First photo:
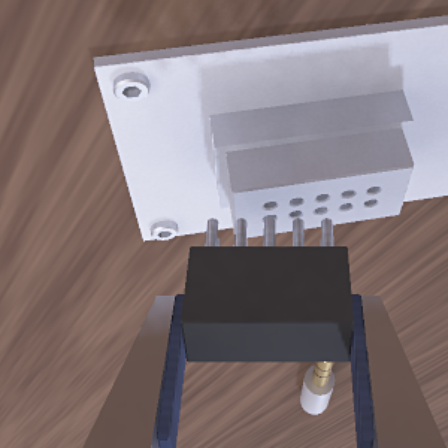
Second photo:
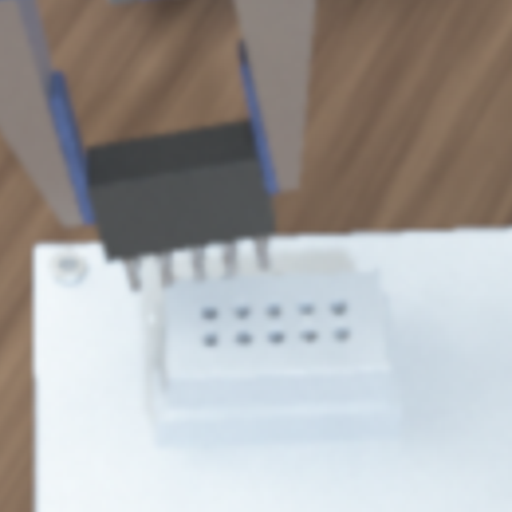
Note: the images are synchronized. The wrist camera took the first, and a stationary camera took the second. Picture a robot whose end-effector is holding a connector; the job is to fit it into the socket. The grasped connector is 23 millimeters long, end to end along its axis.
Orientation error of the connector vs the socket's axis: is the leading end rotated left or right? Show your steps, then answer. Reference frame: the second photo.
Leading end at (200, 267)
20 mm back along its center line: (175, 166)
If it were straight, that would be at (200, 186)
The difference has a component of 25.3 px left
At about 6.64 px/mm, that's 25.3 / 6.64 = 3.8 mm
Its tail end leans asin(3.8 / 20) = 11° that way, so its leading end points right
Final answer: Right

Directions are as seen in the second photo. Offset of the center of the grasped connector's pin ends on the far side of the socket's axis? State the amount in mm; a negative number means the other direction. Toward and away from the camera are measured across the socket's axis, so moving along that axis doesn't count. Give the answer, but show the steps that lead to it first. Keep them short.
The second photo: leading end at (200, 267), socket at (274, 322)
The first photo: leading end at (269, 231), socket at (321, 204)
Let g be the gap along the axis, d the offset away from the second photo's camera, and s the offset to the right in the second photo
s ≈ -11.7 mm
In the second photo it looks 8.1 mm out along the axis: 0.59 g + 0.8 d + 0.02 s = 8.1
In the first photo it looks 2.5 mm out along the axis: 0.89 g - 0.45 d + 0.11 s = 2.5
Solving: g = 6.9 mm, d = 5.3 mm
Final answer: 5.3

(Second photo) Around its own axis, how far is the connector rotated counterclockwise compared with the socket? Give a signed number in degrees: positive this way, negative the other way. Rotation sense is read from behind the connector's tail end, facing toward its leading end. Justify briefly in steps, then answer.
Across its leading end, its midline runs from (130, 279) to (270, 256)
Matched to the socket, that would run from (130, 279) to (270, 256)
So it's rolled about 0°
Final answer: 0

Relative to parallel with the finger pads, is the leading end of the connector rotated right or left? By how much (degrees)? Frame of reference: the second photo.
0 degrees

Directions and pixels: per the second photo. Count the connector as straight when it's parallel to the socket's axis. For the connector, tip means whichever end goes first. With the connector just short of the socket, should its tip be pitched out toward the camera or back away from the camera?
Back away from the camera

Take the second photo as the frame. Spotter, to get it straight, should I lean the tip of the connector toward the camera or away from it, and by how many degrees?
Away from the camera, 13°
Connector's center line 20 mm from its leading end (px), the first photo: (268, 328)
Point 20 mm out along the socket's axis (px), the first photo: (344, 302)
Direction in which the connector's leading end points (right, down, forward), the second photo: [0.18, 0.80, 0.58]
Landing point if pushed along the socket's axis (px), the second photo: (200, 294)
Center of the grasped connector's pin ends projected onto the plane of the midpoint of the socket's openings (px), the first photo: (263, 198)

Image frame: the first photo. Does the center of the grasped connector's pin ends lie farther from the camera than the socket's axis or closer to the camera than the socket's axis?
Closer

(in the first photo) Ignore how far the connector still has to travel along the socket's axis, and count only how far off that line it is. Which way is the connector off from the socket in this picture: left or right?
left
